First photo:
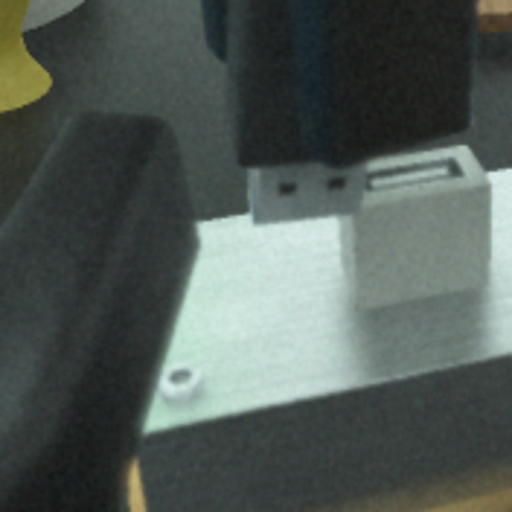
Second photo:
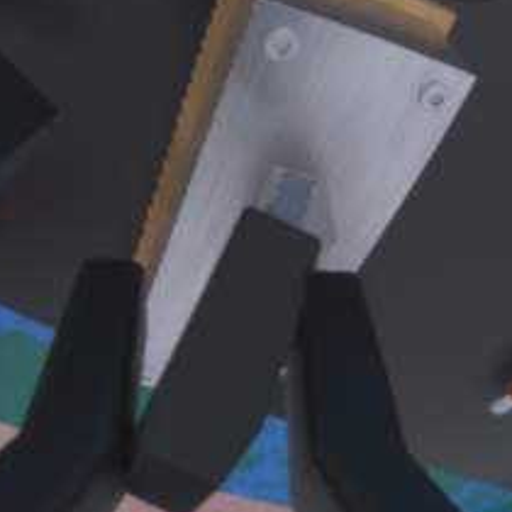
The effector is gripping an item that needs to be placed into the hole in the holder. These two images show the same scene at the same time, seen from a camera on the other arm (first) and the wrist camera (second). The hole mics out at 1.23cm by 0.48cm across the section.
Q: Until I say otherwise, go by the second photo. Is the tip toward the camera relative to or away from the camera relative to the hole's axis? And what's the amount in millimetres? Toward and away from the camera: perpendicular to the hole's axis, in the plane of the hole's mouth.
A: Toward, 15.4 mm

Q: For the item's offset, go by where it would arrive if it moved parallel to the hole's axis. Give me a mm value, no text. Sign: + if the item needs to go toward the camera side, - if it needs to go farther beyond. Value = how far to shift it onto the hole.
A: -15.4

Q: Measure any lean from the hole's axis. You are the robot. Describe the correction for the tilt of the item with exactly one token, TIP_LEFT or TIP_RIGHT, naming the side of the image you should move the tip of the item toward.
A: TIP_LEFT

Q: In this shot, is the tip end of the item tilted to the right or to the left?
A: It's tilted to the right.

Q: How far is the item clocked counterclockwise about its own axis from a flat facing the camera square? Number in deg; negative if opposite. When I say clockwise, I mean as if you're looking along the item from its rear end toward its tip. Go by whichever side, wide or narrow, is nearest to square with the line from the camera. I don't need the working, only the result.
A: -5

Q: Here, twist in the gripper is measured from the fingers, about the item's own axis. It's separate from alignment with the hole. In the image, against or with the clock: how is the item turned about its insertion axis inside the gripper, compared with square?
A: with the clock
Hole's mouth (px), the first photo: [411, 174]
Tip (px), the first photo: [304, 205]
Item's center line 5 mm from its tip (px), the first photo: [307, 174]
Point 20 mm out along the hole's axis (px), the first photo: [407, 22]
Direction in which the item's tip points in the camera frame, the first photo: [-0.14, 0.75, 0.64]
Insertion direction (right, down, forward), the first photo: [0.02, 0.90, 0.43]
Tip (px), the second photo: [285, 204]
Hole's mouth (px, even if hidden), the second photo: [287, 269]
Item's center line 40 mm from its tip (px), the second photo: [177, 459]
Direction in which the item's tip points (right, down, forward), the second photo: [0.38, -0.62, 0.69]
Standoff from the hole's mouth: 2.4 mm
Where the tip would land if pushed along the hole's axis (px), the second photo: [284, 193]
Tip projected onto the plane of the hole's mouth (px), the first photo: [306, 223]
